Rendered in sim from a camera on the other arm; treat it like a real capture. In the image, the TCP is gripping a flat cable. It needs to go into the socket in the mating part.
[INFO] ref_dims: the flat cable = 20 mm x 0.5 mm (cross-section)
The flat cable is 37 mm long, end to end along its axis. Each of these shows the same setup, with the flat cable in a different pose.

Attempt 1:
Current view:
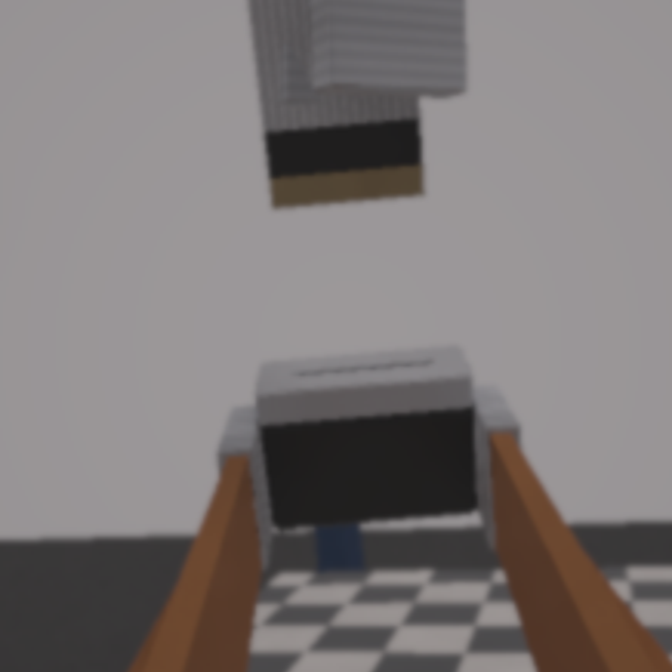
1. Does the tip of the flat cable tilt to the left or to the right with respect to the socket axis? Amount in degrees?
0°
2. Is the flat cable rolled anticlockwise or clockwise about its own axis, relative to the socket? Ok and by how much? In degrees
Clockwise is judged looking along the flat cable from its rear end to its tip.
anticlockwise, 1°
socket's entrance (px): (362, 367)
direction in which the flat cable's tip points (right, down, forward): [0.09, 0.92, 0.37]

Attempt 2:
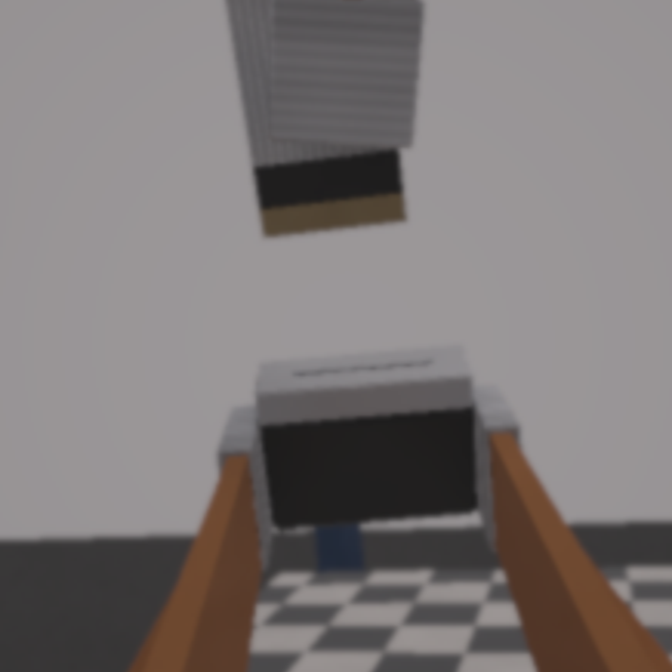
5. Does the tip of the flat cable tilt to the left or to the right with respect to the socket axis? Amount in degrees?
right, 2°
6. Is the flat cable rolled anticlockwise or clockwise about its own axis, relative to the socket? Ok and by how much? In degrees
clockwise, 1°
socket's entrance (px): (362, 367)
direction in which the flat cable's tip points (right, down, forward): [0.12, 0.92, 0.38]
